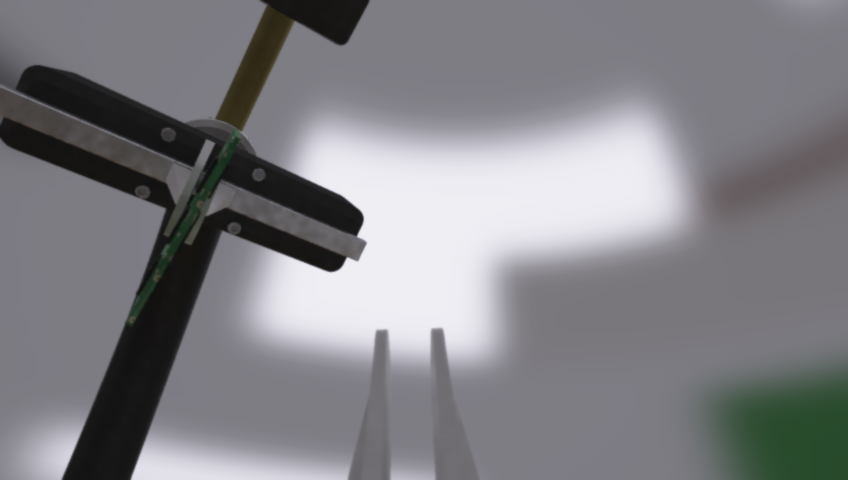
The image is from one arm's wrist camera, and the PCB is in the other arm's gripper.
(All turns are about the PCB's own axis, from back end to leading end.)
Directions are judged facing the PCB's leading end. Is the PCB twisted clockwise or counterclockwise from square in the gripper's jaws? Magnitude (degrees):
Clockwise, 5 deg

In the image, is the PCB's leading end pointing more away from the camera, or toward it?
Toward

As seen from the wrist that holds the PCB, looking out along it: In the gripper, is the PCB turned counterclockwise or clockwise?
Counterclockwise
